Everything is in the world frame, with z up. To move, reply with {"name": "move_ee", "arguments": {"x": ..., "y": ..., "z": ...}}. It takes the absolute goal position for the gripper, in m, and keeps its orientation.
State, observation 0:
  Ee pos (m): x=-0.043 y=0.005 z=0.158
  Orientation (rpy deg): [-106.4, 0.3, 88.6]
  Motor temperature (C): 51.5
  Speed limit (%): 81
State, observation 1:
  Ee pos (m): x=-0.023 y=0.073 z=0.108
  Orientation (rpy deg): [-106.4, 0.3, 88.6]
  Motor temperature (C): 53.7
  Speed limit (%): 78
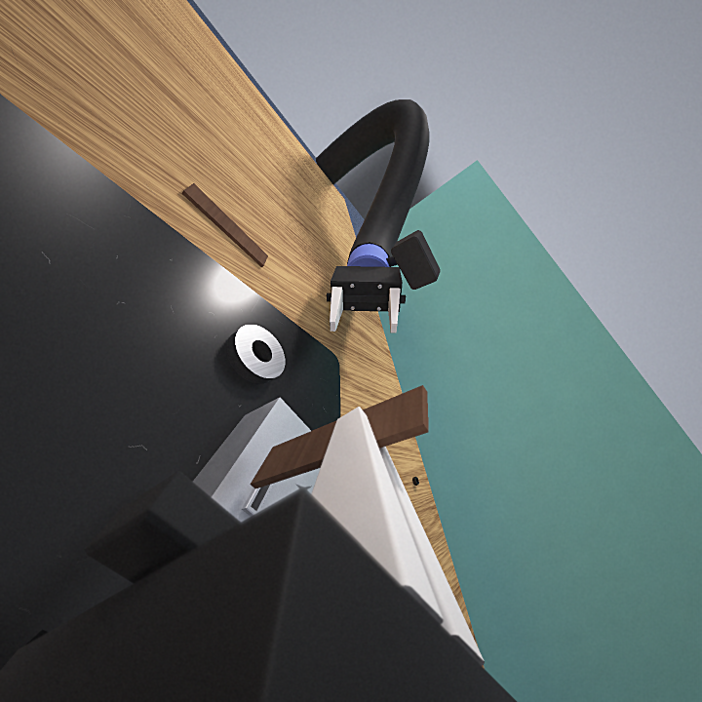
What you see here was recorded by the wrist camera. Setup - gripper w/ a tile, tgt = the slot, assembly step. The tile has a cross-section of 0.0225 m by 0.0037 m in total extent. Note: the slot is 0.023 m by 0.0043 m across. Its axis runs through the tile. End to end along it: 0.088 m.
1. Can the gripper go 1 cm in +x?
{"name": "move_ee", "arguments": {"x": -0.013, "y": 0.073, "z": 0.108}}
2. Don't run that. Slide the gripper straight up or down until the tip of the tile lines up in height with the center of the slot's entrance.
{"name": "move_ee", "arguments": {"x": -0.023, "y": 0.073, "z": 0.098}}
